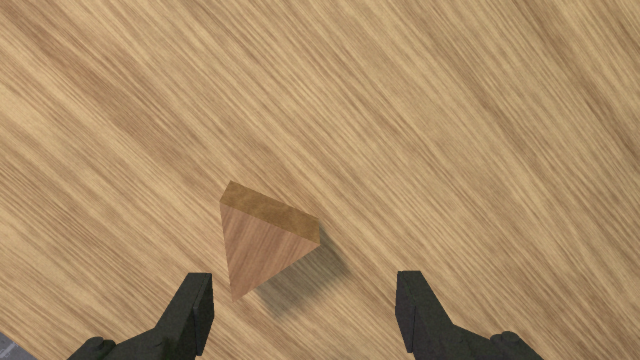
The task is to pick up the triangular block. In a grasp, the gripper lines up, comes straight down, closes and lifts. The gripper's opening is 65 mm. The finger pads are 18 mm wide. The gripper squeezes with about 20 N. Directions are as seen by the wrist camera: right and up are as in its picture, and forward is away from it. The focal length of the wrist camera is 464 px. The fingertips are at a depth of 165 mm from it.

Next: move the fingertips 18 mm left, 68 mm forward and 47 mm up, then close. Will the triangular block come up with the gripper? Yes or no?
No

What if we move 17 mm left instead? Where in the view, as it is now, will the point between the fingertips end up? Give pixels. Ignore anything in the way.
(257, 294)
